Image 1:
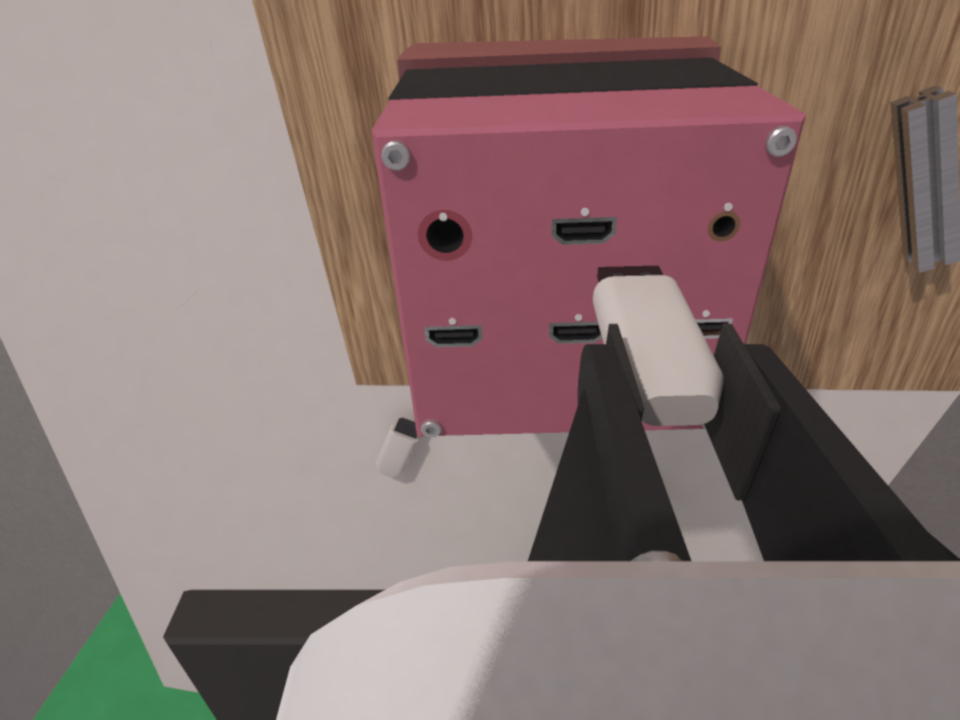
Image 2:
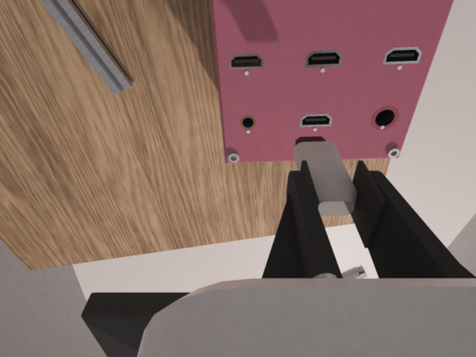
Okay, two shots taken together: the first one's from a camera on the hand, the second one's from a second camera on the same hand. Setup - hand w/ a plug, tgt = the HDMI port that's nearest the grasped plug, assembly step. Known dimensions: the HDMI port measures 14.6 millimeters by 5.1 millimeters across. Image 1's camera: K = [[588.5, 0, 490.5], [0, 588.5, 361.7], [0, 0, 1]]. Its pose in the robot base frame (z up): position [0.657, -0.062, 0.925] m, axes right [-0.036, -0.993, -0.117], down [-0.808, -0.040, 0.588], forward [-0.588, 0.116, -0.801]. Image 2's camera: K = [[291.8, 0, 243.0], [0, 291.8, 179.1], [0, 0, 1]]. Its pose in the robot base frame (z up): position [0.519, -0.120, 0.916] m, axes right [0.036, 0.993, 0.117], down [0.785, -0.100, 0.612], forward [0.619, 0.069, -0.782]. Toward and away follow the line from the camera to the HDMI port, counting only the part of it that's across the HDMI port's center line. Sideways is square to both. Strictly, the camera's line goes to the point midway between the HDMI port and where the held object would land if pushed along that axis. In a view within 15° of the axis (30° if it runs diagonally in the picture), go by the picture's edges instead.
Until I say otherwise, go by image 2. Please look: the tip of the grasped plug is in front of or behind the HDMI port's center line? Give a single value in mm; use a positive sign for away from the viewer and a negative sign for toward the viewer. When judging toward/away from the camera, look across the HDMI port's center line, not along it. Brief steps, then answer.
Image 2: tip at [310, 140], HDMI port at [316, 120]
Image 1: tip at [627, 274], HDMI port at [583, 231]
Let g be the gap along the axis, d the offset away from image 2's camera, and s the offset to the right in image 2
s ≈ -6.2 mm
In image 2 it looks 7.4 mm out along the axis: 0.5 g + 0.87 d + 0.03 s = 7.4
In image 1 it looks 12.6 mm out along the axis: 0.42 g - 0.9 d + 0.08 s = 12.6
Solving: g = 22.3 mm, d = -4.1 mm
=> -4.1
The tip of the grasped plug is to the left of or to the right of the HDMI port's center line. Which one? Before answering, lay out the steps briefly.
Tip at [310, 140], HDMI port at [316, 120]
Gap along the axis ≈ 22.4 mm
Pushed straight in, it lands at [302, 118]
Its miss has a component of 12.0 px to the left
Scale that way ≈ 1.94 px/mm
Offset = 12.0 / 1.94 = 6.2 mm
=> Left
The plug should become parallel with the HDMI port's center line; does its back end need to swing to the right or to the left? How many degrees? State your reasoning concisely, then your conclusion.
Tip at [310, 140]
30 mm back along its center line: [324, 178]
If it were straight, that would be at [323, 179]
The difference has a component of 0.6 px to the right
At about 2.63 px/mm, that's 0.6 / 2.63 = 0.2 mm
Its back end leans asin(0.2 / 30) = 0° that way
=> 0°
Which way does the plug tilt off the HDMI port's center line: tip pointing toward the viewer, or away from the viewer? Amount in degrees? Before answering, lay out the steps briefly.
Tip at [310, 140]
30 mm back along its center line: [324, 178]
If it were straight, that would be at [323, 179]
The difference has a component of 1.0 px toward the viewer
At about 1.94 px/mm, that's 1.0 / 1.94 = 0.5 mm
Its back end leans asin(0.5 / 30) = 1° that way, so its tip points away from the viewer
=> Away, 1°
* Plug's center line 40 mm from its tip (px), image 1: [668, 382]
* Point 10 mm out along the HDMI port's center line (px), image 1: [588, 247]
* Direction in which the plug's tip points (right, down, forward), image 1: [0.00, -0.60, 0.80]
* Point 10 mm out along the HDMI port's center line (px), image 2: [319, 129]
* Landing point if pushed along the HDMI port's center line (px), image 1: [611, 234]
